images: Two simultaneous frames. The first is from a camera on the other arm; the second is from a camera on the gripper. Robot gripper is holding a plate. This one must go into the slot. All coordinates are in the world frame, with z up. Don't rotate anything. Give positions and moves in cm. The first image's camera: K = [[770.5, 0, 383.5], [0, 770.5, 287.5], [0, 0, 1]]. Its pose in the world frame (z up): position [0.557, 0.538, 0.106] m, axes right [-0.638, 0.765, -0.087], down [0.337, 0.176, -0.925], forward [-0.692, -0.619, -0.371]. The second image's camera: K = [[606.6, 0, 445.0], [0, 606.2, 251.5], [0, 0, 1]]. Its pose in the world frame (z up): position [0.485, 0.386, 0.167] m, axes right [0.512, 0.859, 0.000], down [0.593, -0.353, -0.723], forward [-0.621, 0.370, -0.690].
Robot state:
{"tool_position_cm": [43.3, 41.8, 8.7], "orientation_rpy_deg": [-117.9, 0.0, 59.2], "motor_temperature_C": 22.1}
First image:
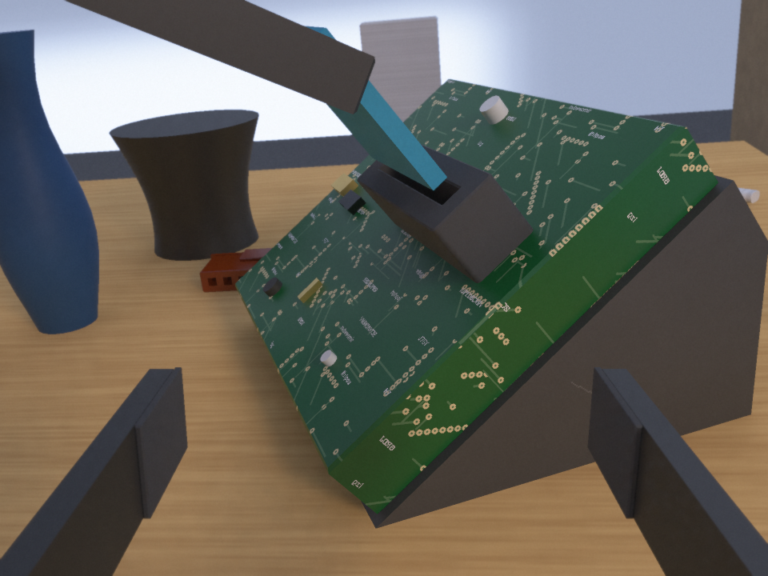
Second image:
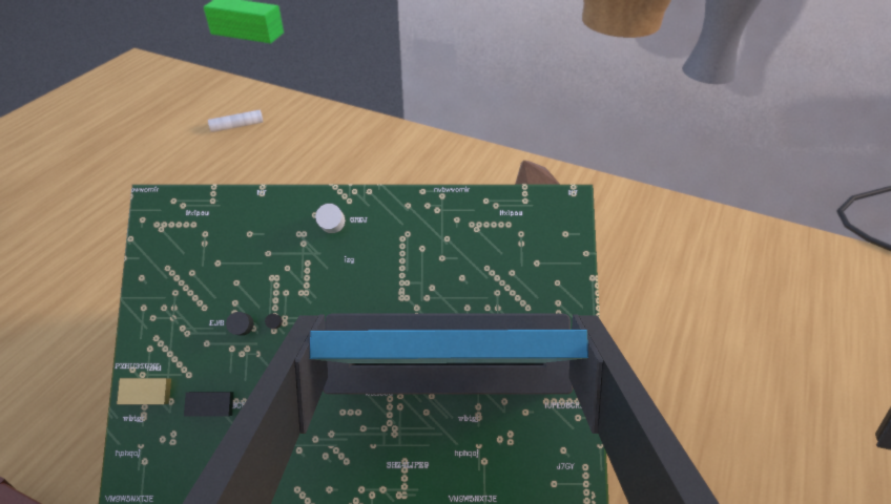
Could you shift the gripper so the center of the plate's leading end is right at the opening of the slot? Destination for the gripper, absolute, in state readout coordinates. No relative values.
[43.1, 41.9, 8.4]
